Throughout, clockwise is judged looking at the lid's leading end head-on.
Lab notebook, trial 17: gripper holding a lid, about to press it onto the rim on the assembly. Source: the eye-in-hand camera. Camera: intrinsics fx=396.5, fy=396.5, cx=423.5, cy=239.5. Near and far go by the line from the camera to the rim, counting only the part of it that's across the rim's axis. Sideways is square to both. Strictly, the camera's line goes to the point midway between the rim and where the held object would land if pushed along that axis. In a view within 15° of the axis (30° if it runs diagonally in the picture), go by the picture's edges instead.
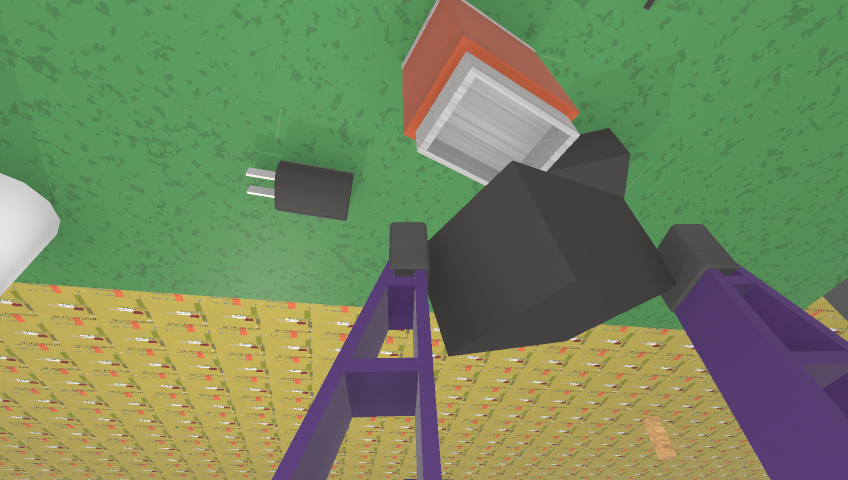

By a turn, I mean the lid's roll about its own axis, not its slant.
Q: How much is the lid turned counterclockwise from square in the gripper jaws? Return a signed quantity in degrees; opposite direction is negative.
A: 32
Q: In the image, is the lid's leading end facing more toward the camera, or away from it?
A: away
